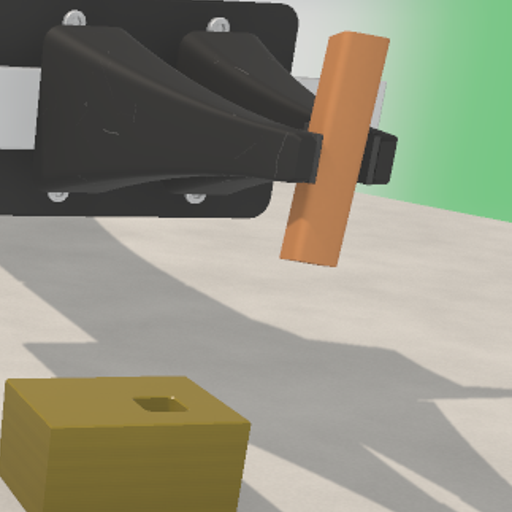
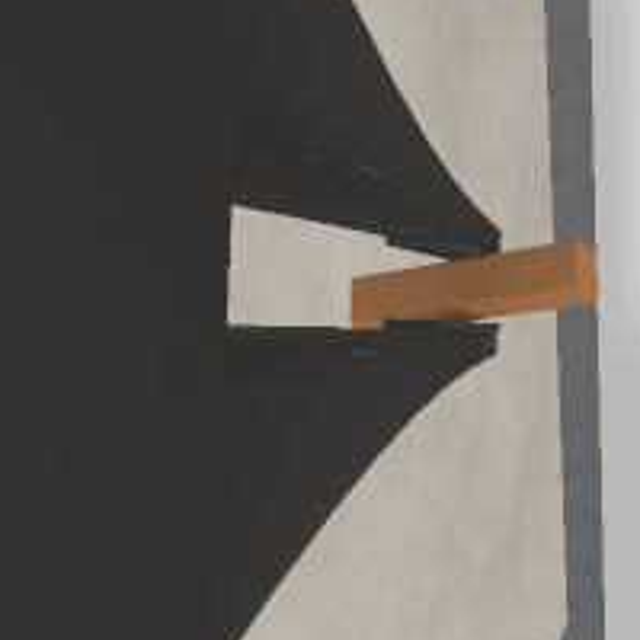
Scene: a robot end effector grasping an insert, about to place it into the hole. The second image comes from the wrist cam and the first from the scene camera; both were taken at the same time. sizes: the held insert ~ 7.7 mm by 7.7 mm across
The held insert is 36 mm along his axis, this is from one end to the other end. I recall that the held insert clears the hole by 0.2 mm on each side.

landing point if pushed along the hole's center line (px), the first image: [279, 420]
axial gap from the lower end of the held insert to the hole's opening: 27.7 mm
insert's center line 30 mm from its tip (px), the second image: [547, 278]
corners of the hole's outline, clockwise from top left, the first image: [130, 396], [172, 396], [191, 410], [148, 411]
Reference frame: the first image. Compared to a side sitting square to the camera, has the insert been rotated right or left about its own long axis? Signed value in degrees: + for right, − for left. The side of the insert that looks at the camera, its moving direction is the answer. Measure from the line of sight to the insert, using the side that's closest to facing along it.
22
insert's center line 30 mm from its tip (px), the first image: [350, 76]
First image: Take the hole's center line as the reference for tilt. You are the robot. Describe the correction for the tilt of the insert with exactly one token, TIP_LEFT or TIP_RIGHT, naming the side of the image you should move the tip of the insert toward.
TIP_RIGHT
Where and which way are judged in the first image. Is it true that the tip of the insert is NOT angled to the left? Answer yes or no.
no
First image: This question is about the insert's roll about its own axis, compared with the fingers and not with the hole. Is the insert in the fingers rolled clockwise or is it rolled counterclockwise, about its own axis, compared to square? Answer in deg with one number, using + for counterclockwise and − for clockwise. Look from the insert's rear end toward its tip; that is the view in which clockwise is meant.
-10
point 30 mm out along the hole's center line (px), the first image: [183, 236]
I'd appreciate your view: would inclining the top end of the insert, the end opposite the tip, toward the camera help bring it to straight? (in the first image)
Yes
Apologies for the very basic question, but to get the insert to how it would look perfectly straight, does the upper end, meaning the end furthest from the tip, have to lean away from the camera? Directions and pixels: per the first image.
No
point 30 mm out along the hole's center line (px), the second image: [340, 432]
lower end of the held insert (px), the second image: [367, 306]
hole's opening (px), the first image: [160, 403]
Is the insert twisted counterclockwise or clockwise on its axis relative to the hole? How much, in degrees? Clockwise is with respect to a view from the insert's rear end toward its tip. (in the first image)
clockwise, 10 deg
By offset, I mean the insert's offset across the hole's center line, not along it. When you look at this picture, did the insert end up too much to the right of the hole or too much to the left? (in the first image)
right
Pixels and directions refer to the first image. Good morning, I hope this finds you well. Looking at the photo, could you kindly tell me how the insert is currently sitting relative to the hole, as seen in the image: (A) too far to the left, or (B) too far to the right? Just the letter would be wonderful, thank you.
B
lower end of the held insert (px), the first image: [307, 262]
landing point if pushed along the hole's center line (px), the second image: [206, 300]
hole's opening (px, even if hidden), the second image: [152, 419]
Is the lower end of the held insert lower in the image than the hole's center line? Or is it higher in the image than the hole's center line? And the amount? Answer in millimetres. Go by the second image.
higher, 18.3 mm
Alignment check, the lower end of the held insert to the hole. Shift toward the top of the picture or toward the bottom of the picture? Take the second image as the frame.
down
